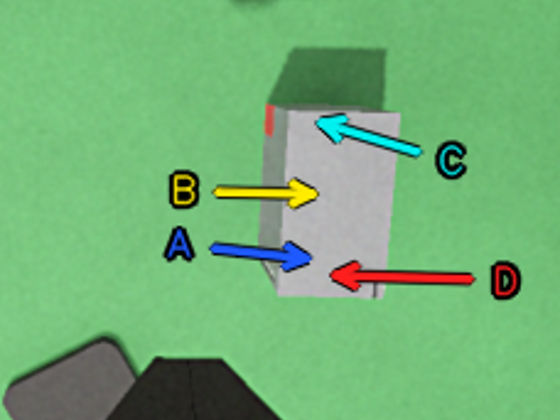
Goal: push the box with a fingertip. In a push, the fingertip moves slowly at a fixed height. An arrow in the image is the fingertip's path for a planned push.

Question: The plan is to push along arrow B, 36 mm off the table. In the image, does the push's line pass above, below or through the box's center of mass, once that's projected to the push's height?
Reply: Through it

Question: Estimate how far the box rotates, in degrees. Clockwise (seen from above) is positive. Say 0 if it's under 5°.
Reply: 0
